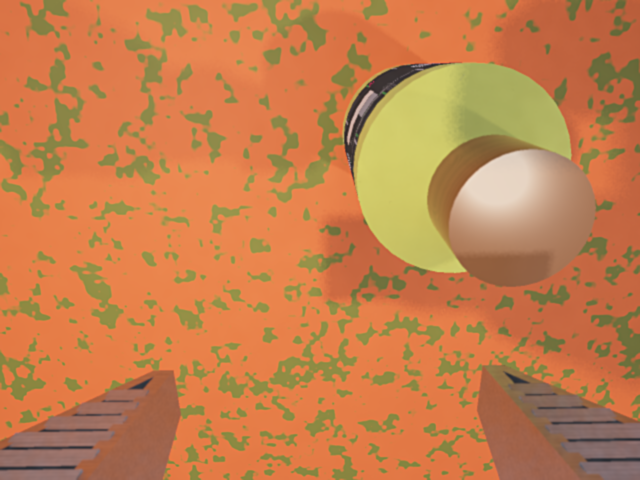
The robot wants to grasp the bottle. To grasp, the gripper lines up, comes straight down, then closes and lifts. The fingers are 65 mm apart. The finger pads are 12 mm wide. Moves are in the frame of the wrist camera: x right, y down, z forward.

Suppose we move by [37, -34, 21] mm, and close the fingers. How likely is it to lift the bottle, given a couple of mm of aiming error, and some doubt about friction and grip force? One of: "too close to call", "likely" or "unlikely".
likely

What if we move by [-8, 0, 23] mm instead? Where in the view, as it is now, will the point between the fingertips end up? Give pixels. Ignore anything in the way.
[294, 361]

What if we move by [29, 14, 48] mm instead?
[414, 383]

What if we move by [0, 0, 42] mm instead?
[325, 345]

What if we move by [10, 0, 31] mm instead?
[361, 353]

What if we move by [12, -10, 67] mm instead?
[358, 302]

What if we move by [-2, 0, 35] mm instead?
[318, 350]

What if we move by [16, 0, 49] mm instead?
[375, 340]
